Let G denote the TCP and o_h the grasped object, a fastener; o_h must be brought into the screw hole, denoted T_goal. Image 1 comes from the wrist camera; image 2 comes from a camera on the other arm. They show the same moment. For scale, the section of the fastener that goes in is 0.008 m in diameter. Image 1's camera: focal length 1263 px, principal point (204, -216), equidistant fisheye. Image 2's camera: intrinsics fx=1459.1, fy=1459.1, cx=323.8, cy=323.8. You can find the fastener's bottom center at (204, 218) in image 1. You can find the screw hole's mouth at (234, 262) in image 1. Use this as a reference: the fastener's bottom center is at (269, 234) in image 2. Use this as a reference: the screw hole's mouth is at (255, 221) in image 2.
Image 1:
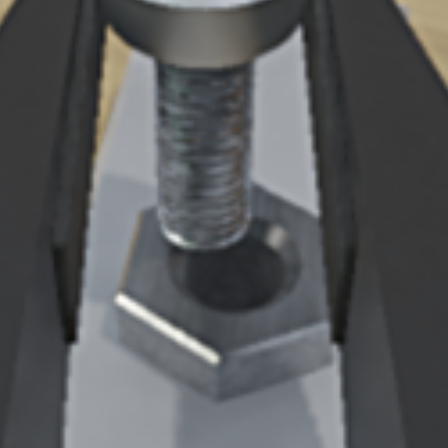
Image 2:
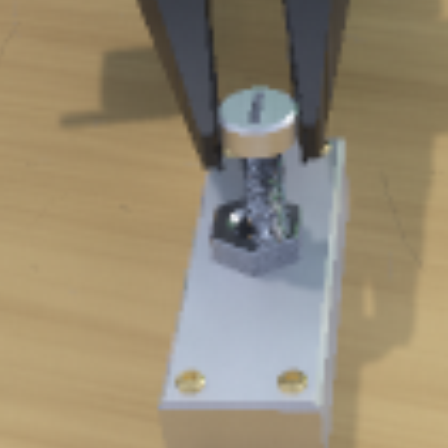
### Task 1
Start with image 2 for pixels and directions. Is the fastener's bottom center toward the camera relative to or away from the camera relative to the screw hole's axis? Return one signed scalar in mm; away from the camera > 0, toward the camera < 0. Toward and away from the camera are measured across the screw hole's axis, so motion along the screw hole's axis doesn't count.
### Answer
-5.0

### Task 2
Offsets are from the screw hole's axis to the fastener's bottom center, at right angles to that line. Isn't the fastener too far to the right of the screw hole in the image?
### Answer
Yes

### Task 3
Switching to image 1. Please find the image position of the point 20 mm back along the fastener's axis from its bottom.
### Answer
(204, 42)

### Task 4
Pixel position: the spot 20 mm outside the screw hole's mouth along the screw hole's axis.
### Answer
(238, 87)

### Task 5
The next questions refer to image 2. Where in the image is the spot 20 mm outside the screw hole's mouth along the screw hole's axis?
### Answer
(246, 140)

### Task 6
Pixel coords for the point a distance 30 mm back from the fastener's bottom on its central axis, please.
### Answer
(256, 108)

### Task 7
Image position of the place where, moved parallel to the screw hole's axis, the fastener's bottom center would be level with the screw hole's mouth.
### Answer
(269, 235)

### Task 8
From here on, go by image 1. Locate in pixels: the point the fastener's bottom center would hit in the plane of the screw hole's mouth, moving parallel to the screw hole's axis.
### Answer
(204, 219)
